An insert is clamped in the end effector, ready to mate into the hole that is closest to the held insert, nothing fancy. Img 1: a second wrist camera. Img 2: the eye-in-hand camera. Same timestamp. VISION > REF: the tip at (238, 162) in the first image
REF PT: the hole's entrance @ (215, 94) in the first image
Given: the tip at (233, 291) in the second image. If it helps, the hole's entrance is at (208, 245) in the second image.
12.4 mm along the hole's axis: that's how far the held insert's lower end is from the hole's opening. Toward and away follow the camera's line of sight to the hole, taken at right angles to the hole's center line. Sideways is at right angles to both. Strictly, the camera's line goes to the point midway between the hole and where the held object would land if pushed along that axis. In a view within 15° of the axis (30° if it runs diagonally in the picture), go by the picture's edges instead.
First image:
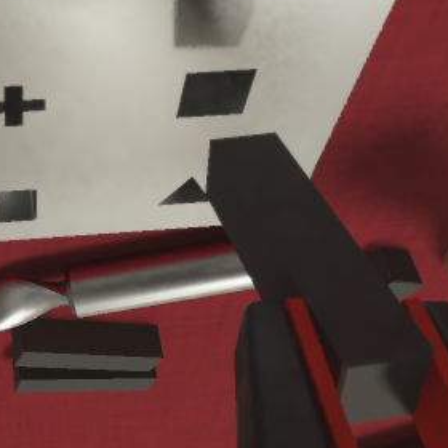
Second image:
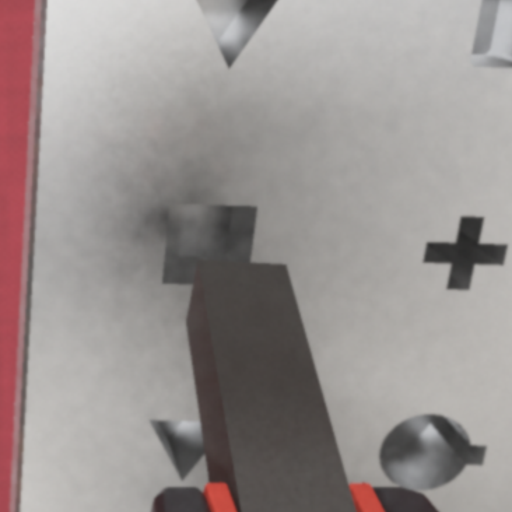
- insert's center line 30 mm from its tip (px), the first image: (347, 335)
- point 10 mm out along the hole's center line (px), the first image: (232, 150)
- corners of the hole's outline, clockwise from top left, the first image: (186, 73), (257, 68), (242, 113), (175, 118)
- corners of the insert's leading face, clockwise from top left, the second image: (197, 257), (285, 262), (269, 324), (185, 319)
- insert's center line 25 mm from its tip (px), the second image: (274, 484)
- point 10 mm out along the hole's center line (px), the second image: (229, 276)
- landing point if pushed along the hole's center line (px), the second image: (207, 252)
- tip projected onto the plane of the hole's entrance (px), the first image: (216, 90)

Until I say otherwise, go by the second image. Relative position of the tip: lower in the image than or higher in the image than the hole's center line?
lower

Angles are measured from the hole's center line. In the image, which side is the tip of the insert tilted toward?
Right

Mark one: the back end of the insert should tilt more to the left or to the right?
right

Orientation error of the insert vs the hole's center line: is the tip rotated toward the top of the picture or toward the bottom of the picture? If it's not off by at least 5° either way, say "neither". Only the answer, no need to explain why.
up

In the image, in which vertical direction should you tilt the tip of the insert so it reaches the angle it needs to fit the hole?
Down
